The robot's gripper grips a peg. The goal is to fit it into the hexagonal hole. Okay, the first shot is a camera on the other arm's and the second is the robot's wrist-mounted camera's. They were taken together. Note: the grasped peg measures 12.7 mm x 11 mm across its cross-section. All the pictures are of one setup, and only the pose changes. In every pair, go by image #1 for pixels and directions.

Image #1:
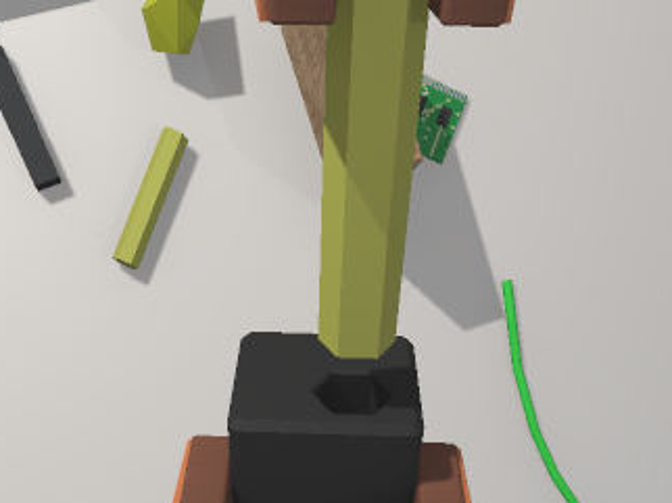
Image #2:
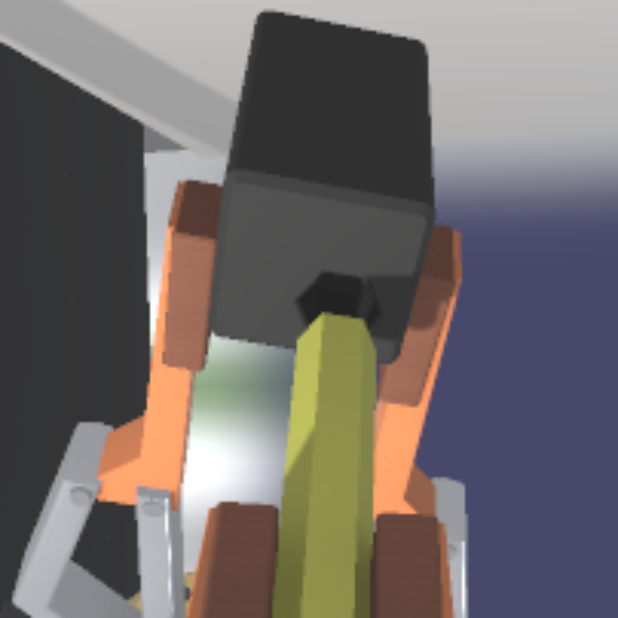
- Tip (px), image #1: (356, 339)

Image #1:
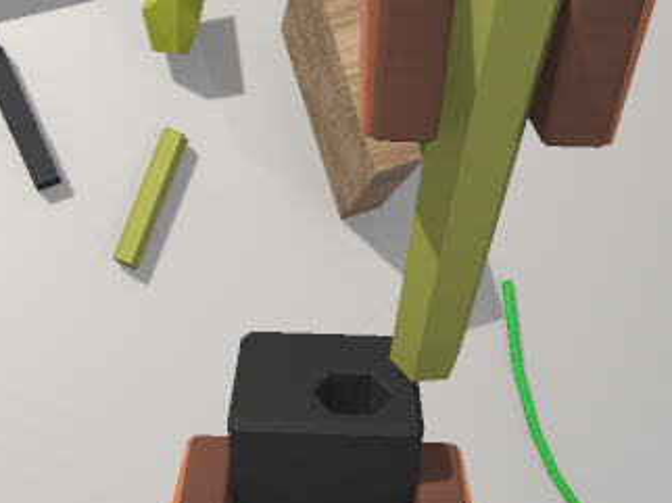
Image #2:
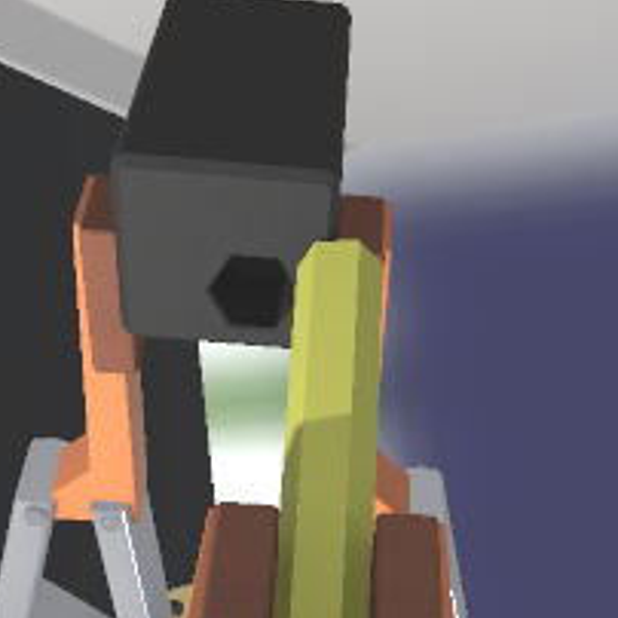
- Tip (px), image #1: (424, 355)

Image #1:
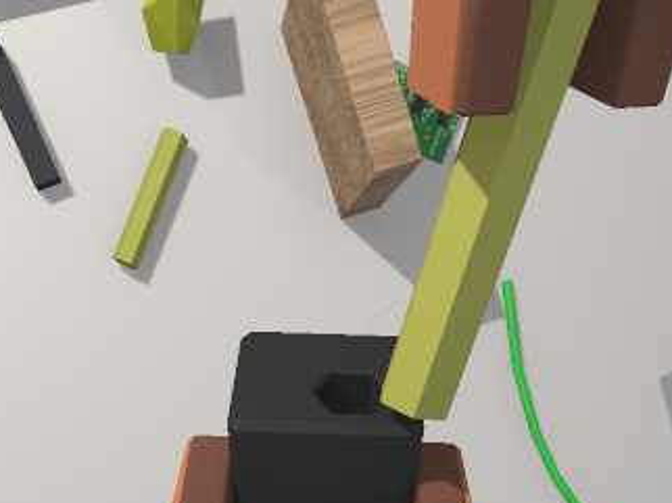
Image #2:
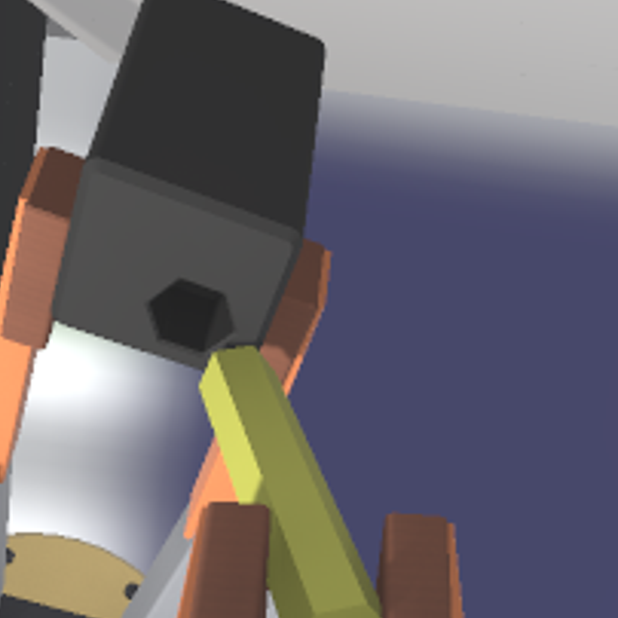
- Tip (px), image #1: (413, 404)

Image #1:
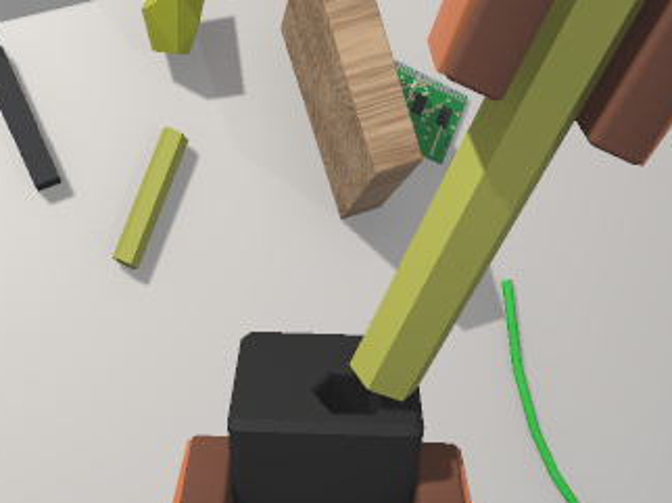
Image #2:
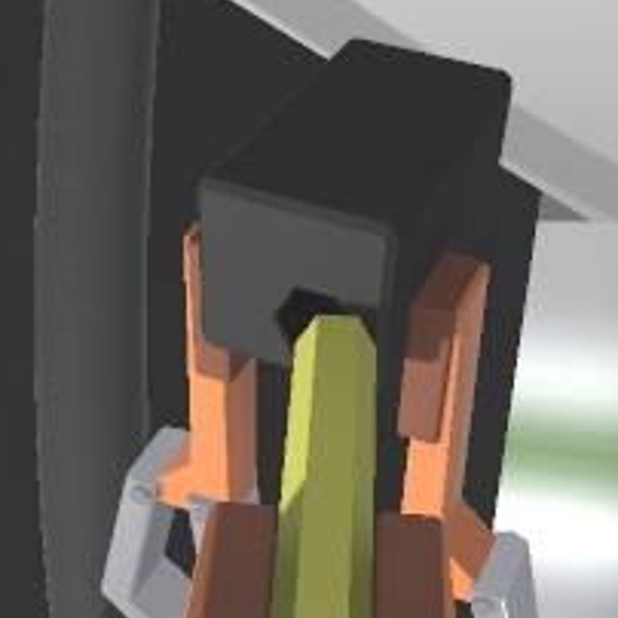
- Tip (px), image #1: (383, 376)

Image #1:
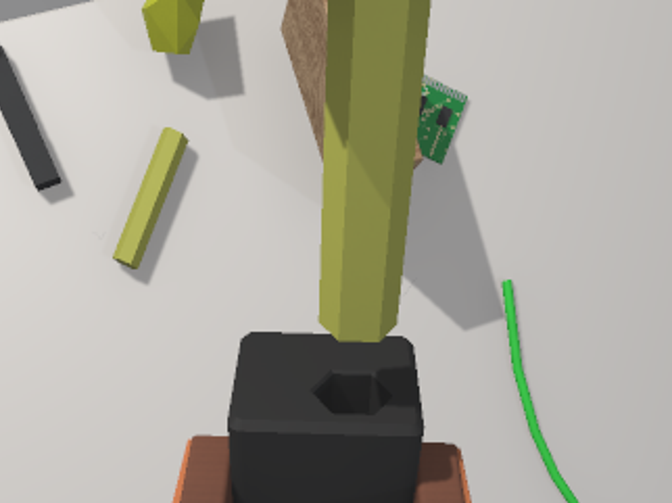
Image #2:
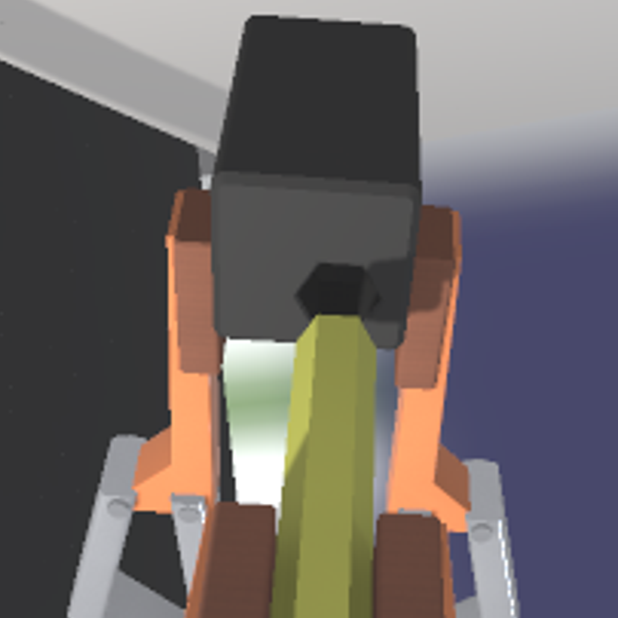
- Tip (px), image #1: (357, 323)

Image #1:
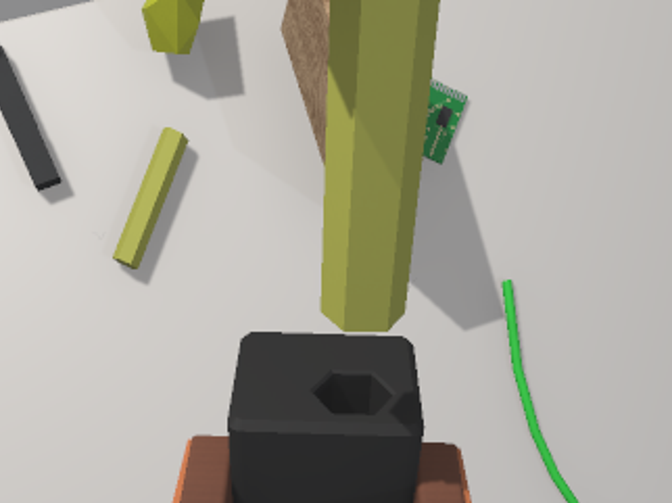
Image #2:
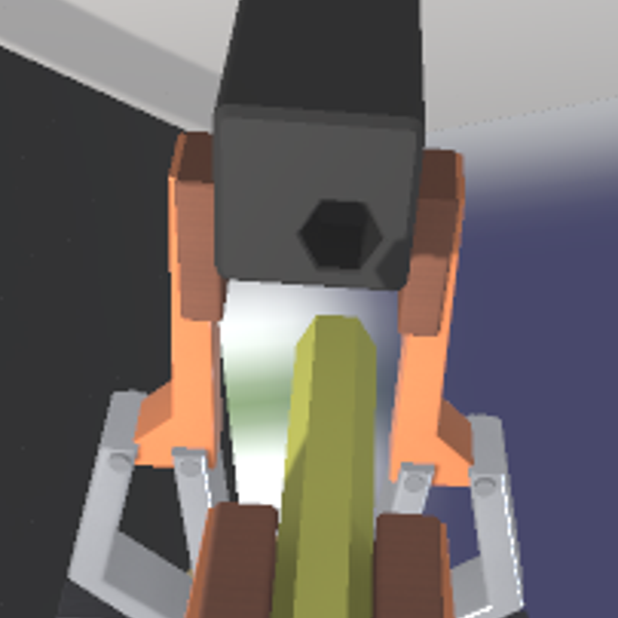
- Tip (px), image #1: (362, 312)
